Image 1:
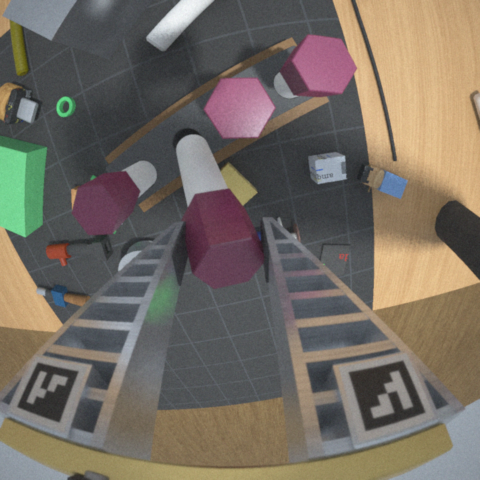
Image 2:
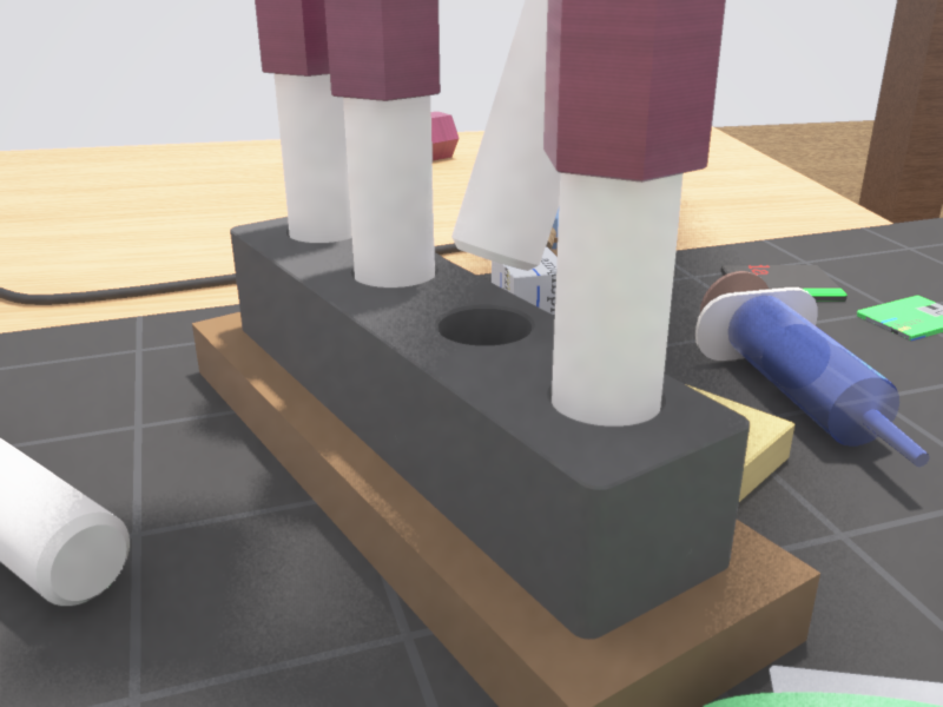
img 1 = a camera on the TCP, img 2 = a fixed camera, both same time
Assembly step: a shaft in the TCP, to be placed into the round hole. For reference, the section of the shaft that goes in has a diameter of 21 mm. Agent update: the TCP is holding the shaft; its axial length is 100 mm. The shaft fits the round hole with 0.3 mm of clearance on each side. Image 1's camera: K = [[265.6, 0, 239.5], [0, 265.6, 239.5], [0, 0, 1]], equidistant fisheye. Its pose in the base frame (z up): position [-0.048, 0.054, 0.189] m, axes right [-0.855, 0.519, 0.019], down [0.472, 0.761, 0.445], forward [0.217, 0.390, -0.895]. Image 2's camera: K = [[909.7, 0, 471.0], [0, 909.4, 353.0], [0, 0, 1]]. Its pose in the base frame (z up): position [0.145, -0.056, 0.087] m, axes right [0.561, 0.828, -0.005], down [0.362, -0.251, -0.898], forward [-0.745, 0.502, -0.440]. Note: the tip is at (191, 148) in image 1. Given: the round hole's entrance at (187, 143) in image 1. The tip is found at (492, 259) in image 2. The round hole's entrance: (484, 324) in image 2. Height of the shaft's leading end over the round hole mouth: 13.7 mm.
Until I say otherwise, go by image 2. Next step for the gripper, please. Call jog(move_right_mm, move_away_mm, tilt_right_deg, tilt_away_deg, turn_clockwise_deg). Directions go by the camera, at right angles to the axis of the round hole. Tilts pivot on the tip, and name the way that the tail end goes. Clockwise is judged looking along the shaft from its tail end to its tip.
jog(-1.8, -5.4, -18, -17, 0)
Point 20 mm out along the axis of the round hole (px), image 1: (182, 146)
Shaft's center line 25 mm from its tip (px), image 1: (197, 166)
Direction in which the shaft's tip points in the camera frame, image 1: [-0.28, -0.69, 0.67]
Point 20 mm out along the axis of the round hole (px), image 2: (484, 240)
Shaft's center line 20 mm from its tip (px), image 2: (520, 173)
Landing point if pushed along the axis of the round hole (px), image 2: (492, 314)
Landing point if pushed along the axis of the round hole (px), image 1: (194, 145)
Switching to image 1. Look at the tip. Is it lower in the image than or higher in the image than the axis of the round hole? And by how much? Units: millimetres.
2.1 mm lower
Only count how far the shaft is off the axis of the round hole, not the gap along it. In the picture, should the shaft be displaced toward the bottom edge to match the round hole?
No
